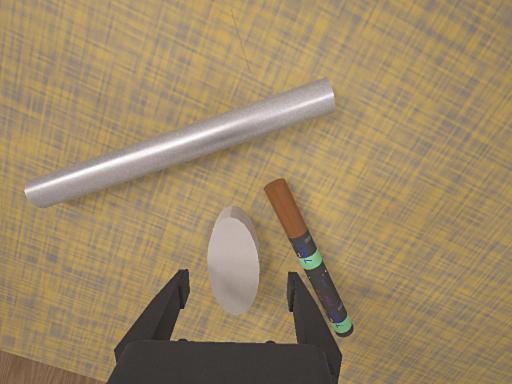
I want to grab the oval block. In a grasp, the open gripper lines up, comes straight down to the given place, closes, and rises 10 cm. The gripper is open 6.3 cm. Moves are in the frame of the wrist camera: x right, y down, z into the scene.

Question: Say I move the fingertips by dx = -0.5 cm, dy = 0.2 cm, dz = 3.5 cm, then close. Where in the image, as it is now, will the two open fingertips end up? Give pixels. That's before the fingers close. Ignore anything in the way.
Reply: (193, 268) and (275, 270)

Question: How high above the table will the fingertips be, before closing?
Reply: 0.7 cm

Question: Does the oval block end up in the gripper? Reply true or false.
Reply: true
